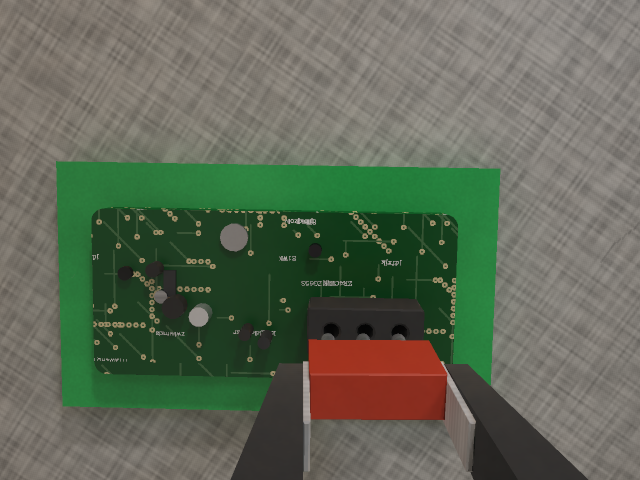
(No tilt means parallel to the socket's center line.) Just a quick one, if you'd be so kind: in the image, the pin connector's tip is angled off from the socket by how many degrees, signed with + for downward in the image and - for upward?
-5°
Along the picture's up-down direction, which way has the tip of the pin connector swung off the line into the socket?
Upward
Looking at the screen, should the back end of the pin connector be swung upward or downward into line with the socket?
upward
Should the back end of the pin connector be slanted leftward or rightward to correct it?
It should be slanted leftward.
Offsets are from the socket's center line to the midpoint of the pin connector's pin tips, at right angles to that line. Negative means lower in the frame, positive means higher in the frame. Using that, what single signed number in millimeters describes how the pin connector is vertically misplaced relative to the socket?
-1 mm
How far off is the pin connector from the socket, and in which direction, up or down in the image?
1 mm down
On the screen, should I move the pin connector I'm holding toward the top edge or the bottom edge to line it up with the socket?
top
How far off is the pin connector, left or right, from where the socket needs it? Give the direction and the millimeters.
1 mm left
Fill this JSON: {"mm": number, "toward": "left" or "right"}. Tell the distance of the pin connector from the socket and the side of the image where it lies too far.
{"mm": 1, "toward": "left"}
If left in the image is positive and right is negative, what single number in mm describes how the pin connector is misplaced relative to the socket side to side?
+1 mm
